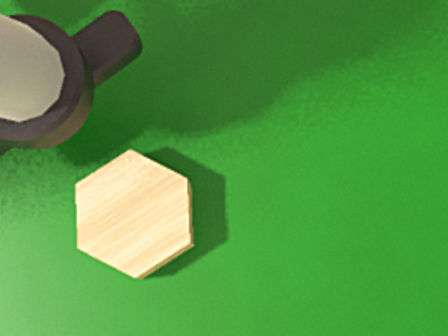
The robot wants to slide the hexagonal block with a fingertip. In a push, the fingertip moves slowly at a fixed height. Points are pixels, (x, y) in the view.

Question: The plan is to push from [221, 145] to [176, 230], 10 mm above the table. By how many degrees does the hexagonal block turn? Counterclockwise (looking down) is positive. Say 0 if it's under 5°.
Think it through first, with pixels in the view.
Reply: In the view, it goes mostly down.
The center of mass is at [135, 215].
The push's line passes right of the center of mass.
Pushing down, right of the center of mass, turns it clockwise.
Answer: -35
